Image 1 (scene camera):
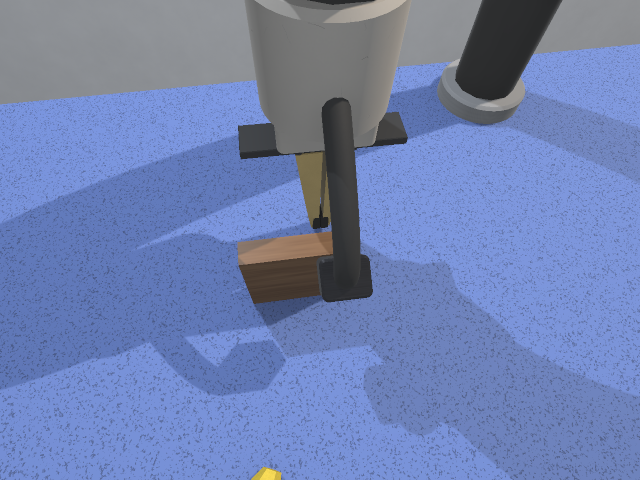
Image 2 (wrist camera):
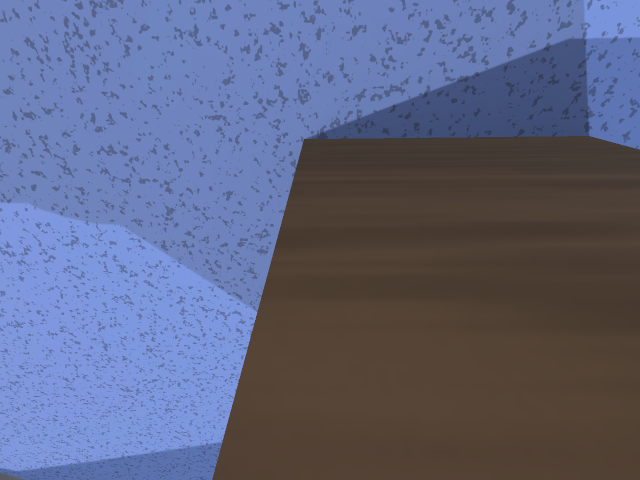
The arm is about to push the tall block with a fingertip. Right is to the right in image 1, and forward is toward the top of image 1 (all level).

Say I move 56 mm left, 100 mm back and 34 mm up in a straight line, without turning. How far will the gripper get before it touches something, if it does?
About 52 mm
